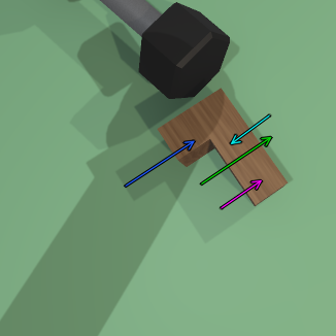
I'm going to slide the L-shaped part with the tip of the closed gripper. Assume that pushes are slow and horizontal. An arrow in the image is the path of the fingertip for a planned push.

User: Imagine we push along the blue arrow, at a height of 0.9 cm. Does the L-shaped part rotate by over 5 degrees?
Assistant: Yes

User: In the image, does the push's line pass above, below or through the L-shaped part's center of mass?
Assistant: Above it

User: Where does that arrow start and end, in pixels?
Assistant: From (125, 185) to (193, 141)
